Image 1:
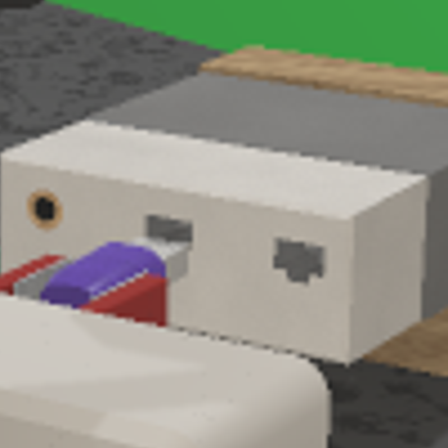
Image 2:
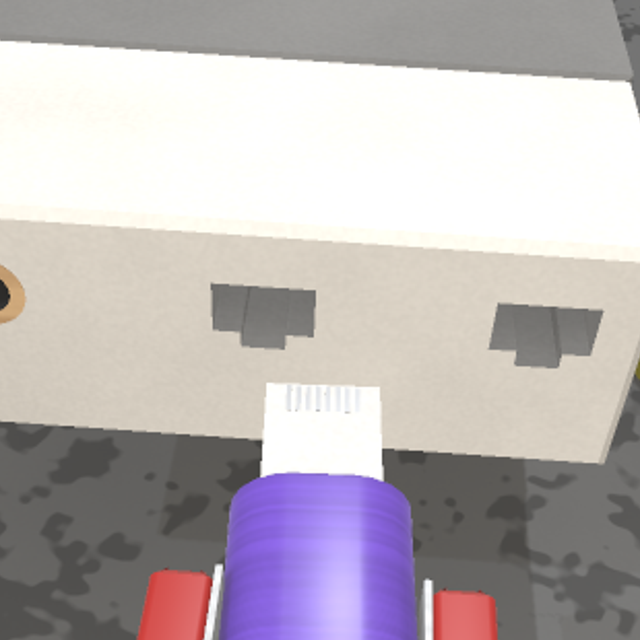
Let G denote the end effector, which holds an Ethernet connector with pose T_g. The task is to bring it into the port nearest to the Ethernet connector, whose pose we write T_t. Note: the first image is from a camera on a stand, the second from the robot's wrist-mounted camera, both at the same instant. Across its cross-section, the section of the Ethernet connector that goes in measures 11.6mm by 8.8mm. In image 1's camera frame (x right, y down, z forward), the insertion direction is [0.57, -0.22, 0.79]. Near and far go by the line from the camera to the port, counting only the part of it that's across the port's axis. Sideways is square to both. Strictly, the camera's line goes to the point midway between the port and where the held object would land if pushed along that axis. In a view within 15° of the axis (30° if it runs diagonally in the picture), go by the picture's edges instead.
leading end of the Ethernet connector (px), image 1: (164, 254)
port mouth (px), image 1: (168, 232)
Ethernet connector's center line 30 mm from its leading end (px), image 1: (97, 295)
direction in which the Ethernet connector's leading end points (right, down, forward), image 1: [0.53, -0.25, 0.81]
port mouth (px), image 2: (263, 310)
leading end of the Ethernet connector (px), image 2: (322, 405)
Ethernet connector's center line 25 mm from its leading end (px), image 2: (318, 603)
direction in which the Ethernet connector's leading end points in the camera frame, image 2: [0.02, -0.75, 0.66]
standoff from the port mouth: 15.1 mm
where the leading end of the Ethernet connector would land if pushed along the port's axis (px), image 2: (329, 315)
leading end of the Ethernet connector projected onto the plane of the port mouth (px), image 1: (198, 238)
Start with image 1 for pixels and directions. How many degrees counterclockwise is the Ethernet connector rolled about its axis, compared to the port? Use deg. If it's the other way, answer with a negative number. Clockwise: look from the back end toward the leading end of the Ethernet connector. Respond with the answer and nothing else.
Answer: 0
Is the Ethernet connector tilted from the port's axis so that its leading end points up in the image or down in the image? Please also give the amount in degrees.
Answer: up, 3°
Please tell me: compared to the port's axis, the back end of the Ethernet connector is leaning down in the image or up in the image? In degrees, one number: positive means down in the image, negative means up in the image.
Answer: 3
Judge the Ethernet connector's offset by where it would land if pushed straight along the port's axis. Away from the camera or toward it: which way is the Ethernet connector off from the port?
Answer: toward
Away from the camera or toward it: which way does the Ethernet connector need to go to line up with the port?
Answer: away
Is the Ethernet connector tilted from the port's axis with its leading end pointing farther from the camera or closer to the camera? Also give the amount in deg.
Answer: farther, 1°
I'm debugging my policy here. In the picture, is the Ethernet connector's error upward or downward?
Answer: Downward
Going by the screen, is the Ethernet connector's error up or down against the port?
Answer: The error is down on the screen.
